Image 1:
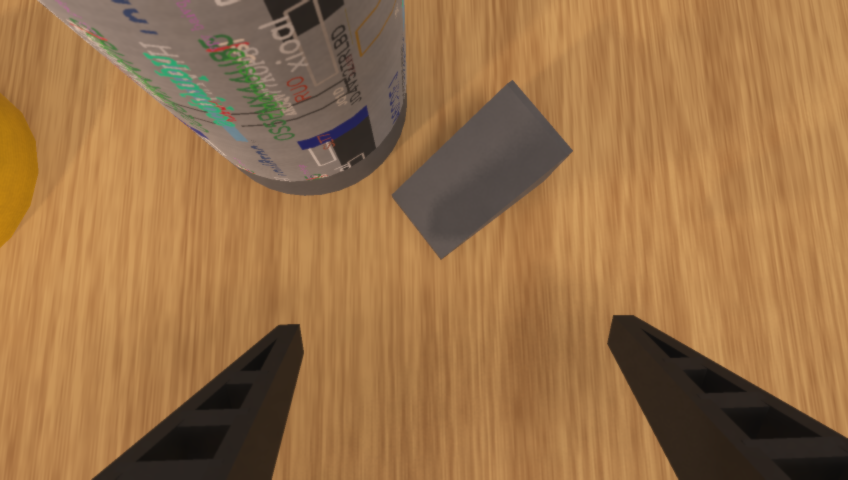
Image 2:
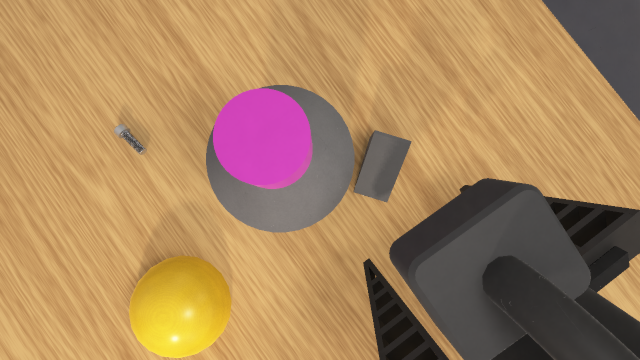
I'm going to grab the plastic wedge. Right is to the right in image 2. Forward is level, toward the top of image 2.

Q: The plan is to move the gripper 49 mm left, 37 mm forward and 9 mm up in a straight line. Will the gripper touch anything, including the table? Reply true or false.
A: true
